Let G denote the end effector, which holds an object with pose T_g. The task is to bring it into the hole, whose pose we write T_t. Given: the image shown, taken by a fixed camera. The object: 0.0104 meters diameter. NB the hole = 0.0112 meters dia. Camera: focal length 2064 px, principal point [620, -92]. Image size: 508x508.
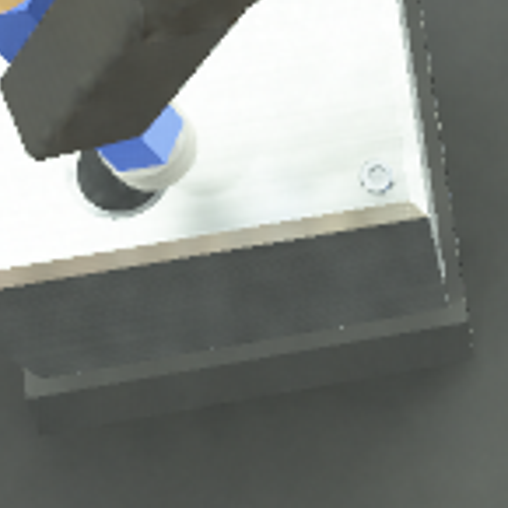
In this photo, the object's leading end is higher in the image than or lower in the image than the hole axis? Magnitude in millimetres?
Lower, 2.1 mm
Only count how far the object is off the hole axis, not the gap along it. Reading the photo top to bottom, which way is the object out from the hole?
Toward the bottom
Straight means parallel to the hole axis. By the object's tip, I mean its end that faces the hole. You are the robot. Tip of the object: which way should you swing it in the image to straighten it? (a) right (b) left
b
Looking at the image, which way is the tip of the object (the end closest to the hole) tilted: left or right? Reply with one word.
right
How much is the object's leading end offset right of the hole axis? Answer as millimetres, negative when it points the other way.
+7.6
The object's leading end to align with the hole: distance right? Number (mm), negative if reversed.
-7.6
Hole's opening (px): [119, 165]
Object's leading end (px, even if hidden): [155, 148]
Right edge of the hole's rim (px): [164, 166]
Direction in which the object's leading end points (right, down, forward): [0.00, 0.34, 0.94]
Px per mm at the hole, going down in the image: 7.9
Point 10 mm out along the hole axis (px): [103, 146]
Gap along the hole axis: 17.1 mm
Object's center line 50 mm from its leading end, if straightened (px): [64, 18]
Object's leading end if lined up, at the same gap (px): [91, 131]
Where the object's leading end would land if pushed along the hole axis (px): [179, 182]
